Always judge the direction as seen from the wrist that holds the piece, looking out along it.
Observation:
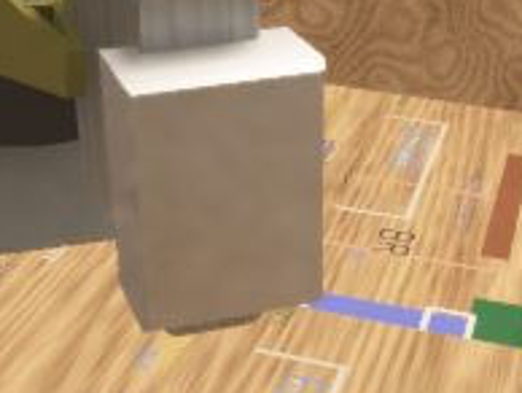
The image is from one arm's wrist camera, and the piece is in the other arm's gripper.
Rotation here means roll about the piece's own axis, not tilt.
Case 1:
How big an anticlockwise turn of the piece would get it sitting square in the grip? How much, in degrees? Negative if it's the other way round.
5.1
